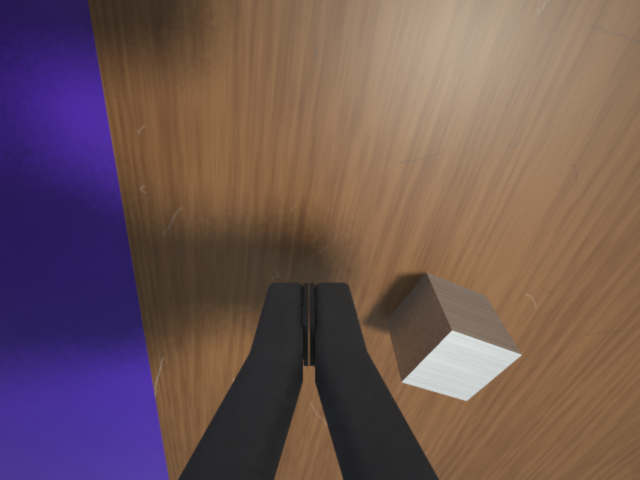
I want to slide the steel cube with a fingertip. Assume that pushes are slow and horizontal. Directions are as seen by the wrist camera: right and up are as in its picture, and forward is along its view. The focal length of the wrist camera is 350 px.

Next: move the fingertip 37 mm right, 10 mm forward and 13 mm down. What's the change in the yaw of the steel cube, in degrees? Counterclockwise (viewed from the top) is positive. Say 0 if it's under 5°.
0
